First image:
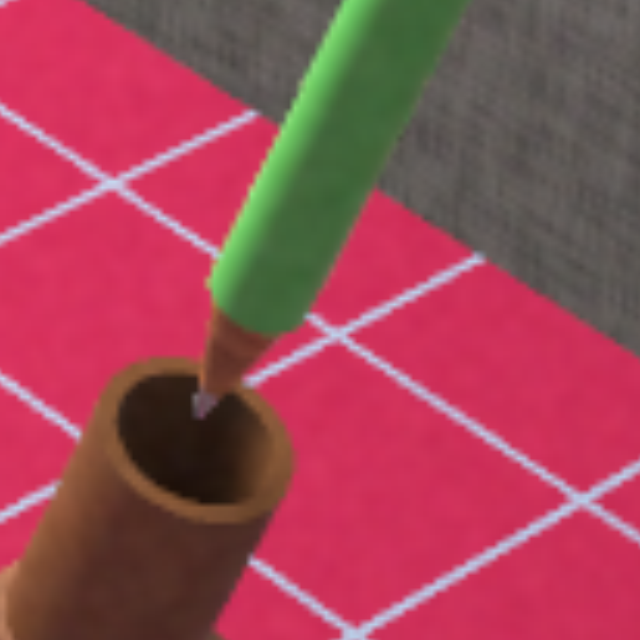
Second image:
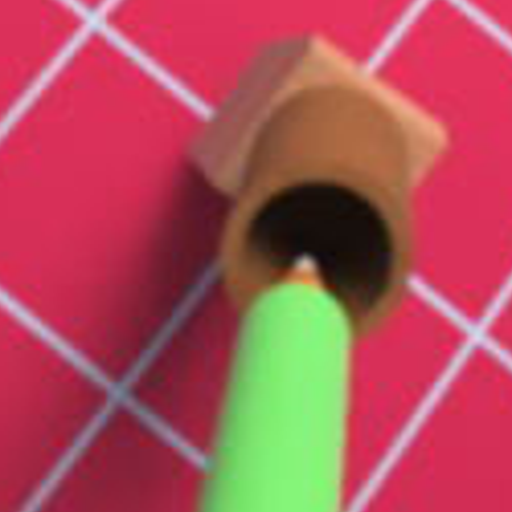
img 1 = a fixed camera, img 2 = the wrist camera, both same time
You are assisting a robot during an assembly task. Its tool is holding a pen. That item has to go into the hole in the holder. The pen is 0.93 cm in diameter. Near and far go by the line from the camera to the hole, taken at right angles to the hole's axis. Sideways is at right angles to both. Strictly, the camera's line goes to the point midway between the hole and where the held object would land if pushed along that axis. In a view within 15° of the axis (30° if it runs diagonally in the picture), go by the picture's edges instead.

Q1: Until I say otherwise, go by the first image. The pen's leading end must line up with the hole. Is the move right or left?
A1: Right

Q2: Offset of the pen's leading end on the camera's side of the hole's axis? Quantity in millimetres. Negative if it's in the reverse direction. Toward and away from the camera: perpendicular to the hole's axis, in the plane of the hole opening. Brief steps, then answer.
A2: The first image: leading end at (199, 413), hole at (195, 438)
The second image: leading end at (305, 263), hole at (317, 256)
Let g be the gap along the axis, d the offset away from the first image's camera, and s the offset to the right in the first image
s ≈ -0.7 mm
In the first image it looks 2.1 mm out along the axis: 0.68 g + 0.73 d = 2.1
In the second image it looks -1.0 mm across the axis (right is positive): 0.99 d - 0.1 s = -1.0
Solving: g = 4.2 mm, d = -1.1 mm
Answer: 1.1
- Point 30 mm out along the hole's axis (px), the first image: (302, 228)
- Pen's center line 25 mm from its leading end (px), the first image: (288, 237)
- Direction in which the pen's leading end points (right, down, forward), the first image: [-0.23, 0.74, 0.63]
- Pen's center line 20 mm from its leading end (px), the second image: (291, 354)
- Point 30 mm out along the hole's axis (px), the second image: (298, 399)
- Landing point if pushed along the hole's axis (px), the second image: (307, 246)
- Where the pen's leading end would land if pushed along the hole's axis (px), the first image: (184, 442)
